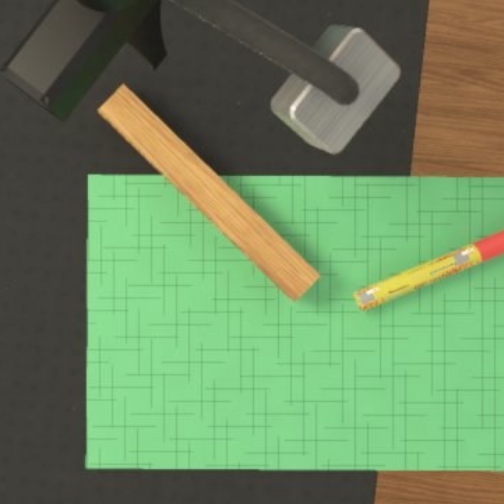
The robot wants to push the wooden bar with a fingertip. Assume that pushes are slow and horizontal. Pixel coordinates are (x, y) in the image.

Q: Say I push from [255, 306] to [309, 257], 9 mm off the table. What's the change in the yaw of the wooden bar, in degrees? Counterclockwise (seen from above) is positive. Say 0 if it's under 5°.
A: 17
